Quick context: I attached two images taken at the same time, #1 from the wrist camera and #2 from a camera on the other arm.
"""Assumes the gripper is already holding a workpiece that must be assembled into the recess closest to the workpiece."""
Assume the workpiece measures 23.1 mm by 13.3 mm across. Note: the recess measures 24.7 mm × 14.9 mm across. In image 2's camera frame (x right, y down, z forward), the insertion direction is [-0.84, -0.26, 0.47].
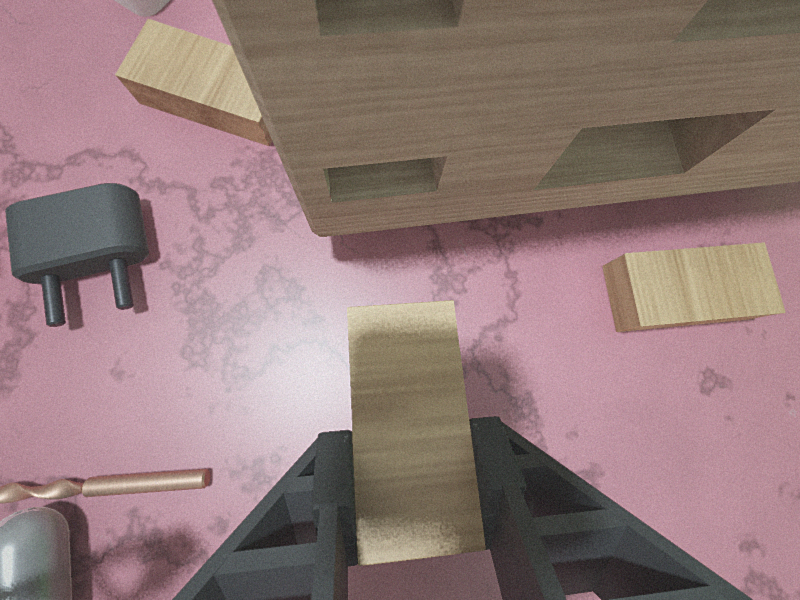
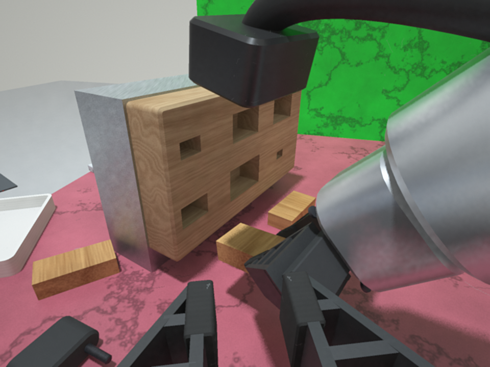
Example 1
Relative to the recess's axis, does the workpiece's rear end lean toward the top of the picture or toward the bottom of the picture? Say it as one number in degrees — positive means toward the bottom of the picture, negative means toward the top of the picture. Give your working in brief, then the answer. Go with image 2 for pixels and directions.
Tip at [229, 240]
20 mm back along its center line: [256, 251]
If it were straight, that would be at [257, 252]
The difference has a component of 0.9 px toward the top of the picture
At about 1.77 px/mm, that's 0.9 / 1.77 = 0.5 mm
Its rear end leans asin(0.5 / 20) = 1° that way, so its tip points toward the bottom of the picture
Answer: -1
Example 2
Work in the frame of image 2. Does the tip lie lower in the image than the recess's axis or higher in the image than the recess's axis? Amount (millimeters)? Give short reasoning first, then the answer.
Tip at [229, 240], recess at [195, 210]
Gap along the axis ≈ 26.6 mm
Pushed straight in, it lands at [196, 226]
Its miss has a component of 14.2 px toward the bottom of the picture
Scale that way ≈ 1.57 px/mm
Offset = 14.2 / 1.57 = 9.0 mm
Answer: Lower, 9.0 mm
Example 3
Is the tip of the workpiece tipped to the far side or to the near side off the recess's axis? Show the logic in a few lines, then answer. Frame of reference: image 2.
Tip at [229, 240]
20 mm back along its center line: [256, 251]
If it were straight, that would be at [257, 252]
The difference has a component of 1.5 px to the near side
At about 0.65 px/mm, that's 1.5 / 0.65 = 2.3 mm
Its rear end leans asin(2.3 / 20) = 7° that way, so its tip points to the far side
Answer: Far side
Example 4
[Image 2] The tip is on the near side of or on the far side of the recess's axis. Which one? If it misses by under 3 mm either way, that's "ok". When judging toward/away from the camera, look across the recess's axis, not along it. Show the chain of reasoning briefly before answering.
Image 2: tip at [229, 240], recess at [195, 210]
Image 1: tip at [399, 311], recess at [385, 181]
Let g be the gap along the axis, d the offset away from image 2's camera, and s the offset downward in image 2
s ≈ 9.1 mm
In image 2 it looks 26.1 mm out along the axis: 0.81 g + 0.58 d - 0.02 s = 26.1
In image 1 it looks -1.4 mm across the axis (right is positive): 0.67 d - 0.74 s = -1.4
Solving: g = 26.7 mm, d = 8.0 mm
Answer: Far side
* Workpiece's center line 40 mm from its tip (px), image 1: [415, 502]
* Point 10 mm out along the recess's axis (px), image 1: [392, 224]
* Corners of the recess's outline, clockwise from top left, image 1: [323, 168], [447, 156], [436, 191], [331, 202]
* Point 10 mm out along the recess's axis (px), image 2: [207, 215]
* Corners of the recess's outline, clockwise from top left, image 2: [180, 209], [207, 192], [208, 211], [182, 229]
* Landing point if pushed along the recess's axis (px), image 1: [383, 205]
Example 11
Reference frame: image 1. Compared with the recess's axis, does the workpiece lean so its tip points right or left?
Right
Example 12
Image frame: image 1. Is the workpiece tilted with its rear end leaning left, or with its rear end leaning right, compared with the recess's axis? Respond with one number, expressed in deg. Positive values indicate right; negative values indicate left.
-4
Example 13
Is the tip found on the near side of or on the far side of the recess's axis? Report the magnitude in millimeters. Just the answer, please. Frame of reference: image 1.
Far side, 11.9 mm
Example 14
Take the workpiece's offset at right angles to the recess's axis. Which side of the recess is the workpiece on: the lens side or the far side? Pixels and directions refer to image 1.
the far side
